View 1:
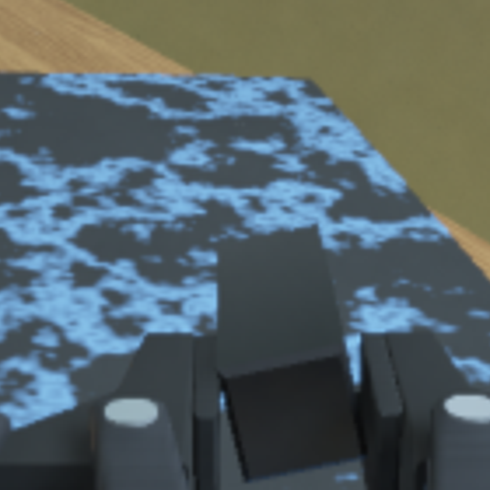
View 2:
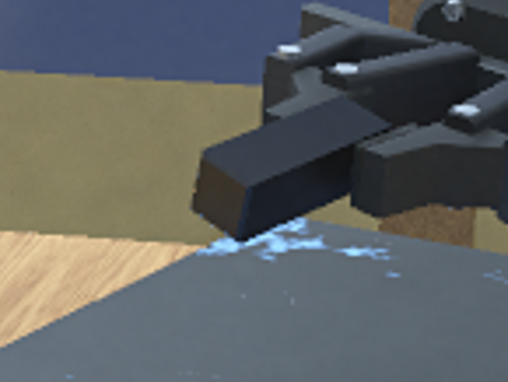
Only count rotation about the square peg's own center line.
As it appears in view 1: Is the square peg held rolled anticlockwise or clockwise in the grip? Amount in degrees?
anticlockwise, 12 degrees
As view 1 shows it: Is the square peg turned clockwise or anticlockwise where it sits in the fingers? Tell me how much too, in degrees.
anticlockwise, 12 degrees
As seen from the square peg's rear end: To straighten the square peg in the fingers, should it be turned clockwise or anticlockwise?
clockwise
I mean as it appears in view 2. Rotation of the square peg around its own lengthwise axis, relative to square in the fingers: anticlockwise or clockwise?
clockwise
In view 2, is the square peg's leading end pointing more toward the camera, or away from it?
toward
